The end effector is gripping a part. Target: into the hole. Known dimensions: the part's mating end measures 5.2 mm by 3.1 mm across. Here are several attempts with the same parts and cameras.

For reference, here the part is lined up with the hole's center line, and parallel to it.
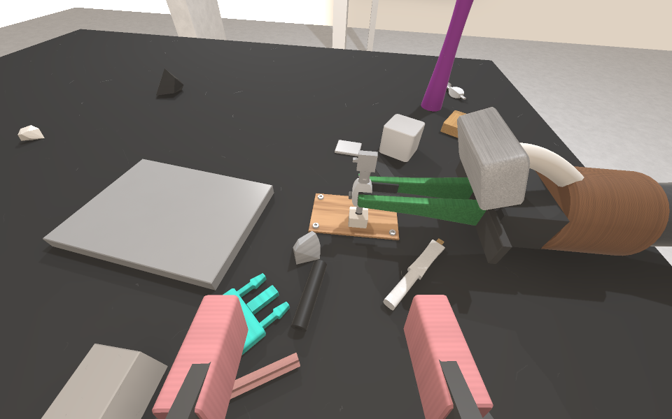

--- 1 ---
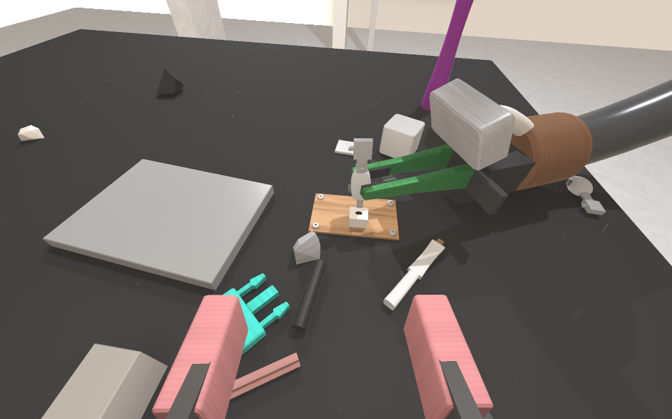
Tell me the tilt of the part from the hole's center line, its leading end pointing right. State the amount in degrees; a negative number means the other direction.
4

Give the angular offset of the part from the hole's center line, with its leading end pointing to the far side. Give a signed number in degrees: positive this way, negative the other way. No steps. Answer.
-7

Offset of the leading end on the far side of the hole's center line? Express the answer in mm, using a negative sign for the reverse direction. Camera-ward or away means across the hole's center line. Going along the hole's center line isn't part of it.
1.1
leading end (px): (359, 207)

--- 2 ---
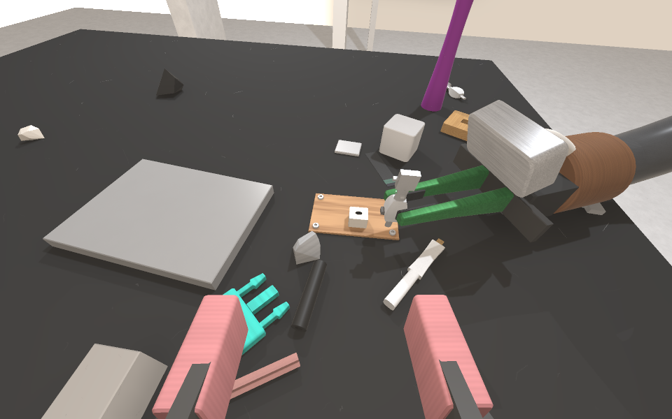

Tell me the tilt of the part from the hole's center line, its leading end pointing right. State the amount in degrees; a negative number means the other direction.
-4

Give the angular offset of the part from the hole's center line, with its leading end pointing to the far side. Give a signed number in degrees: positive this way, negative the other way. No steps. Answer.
4

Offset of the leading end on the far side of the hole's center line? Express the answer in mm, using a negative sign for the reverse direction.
-6.9
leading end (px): (387, 225)

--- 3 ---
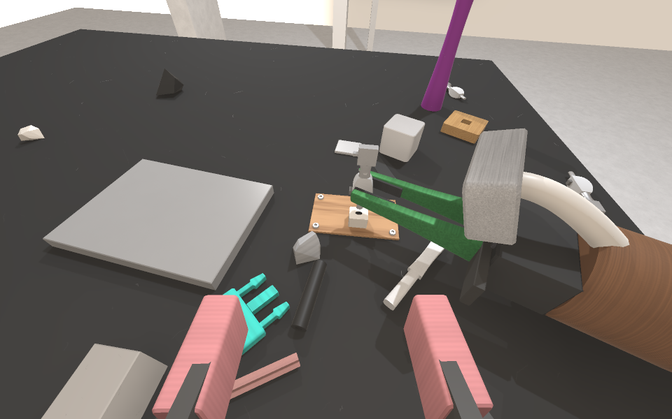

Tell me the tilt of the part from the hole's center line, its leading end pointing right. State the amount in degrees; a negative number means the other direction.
0

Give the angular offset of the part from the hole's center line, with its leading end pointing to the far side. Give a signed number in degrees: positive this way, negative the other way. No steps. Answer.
0

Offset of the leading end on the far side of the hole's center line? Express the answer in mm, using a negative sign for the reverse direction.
0.2
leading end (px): (359, 208)

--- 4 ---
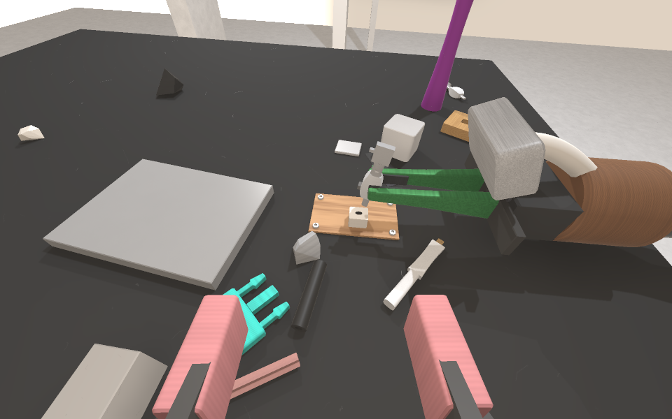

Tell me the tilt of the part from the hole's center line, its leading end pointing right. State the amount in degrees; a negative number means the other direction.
-7

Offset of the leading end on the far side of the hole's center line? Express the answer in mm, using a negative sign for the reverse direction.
4.8
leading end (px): (364, 205)

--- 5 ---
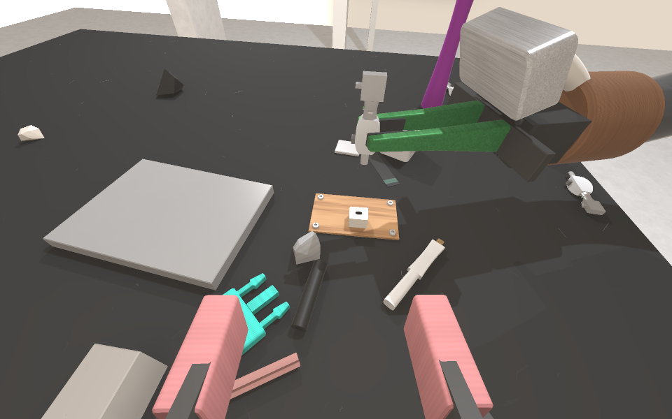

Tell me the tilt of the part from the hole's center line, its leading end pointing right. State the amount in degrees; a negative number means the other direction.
1

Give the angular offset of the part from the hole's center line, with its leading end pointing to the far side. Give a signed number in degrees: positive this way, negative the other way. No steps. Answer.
1
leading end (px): (364, 163)

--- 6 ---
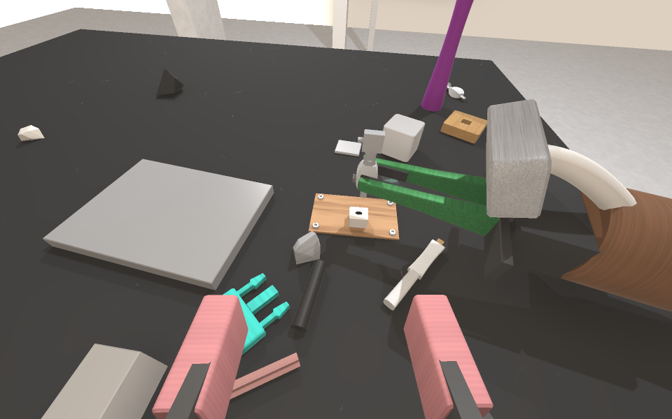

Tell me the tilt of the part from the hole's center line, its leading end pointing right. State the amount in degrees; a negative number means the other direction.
-1

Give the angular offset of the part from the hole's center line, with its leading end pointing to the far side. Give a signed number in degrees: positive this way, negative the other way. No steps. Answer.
3

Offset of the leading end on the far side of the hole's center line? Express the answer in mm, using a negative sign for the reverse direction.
2.0
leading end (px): (363, 196)

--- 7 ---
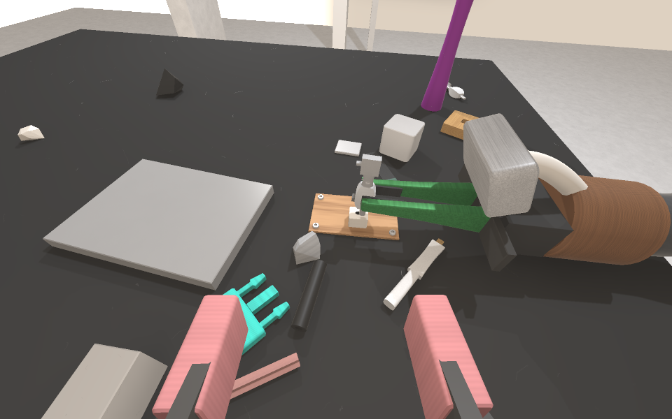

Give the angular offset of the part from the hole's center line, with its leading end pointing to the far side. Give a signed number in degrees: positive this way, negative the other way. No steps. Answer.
2

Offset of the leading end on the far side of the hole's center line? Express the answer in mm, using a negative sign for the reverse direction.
-2.6
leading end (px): (362, 214)
